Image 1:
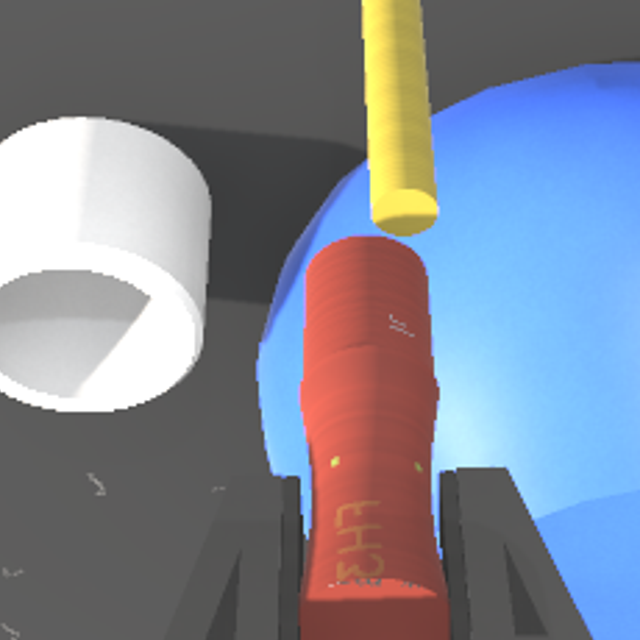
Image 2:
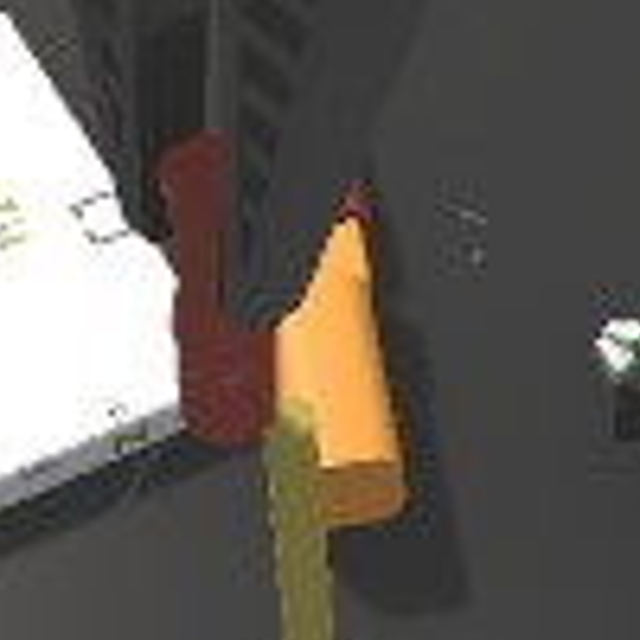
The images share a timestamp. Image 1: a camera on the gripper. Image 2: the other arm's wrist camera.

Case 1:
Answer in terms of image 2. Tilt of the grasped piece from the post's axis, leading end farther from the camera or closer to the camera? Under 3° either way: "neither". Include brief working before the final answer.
If it were straight, the grasped piece would be seen about 38° from end-on
It's seen about 40° from end-on
Its back end leans 40 - 38 = 2° farther from the camera, so its leading end points closer to the camera
So: neither
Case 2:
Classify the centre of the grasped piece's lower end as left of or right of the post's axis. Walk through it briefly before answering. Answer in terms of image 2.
Leading end at [229, 407], post at [289, 416]
Gap along the axis ≈ 2.5 mm
Pushed straight on, it lands at [231, 422]
Its miss has a component of 57.9 px left
Scale that way ≈ 9.9 px/mm
Offset = 57.9 / 9.9 = 5.8 mm
So: left
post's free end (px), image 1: [404, 213]
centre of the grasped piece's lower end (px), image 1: [366, 277]
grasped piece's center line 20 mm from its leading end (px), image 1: [370, 470]
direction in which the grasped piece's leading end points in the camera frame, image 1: [-0.01, -0.62, 0.79]
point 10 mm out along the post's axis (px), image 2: [283, 354]
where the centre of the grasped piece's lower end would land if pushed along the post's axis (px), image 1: [365, 256]
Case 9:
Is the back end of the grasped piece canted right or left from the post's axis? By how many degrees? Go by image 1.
1° left
